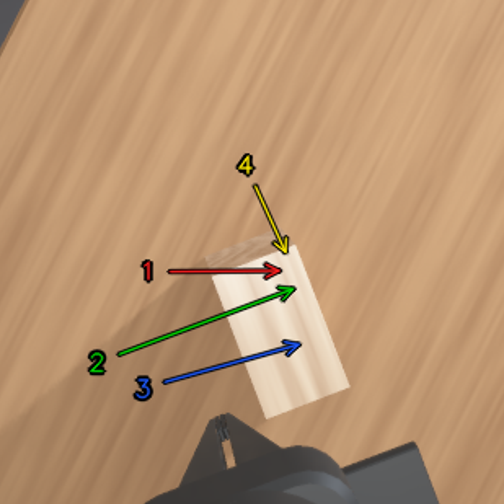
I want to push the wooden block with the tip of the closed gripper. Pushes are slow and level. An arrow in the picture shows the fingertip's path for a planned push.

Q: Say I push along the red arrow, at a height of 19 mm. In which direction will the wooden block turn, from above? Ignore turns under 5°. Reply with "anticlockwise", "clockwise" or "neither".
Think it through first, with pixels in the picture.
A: The push goes from (169, 271) to (278, 270).
In the picture, it goes mostly right.
The center of mass is at (273, 318). Projected to the push's height, it's at (271, 314).
The push's line passes above the center of mass.
Pushing right, above the center of mass, turns it clockwise.
Answer: clockwise
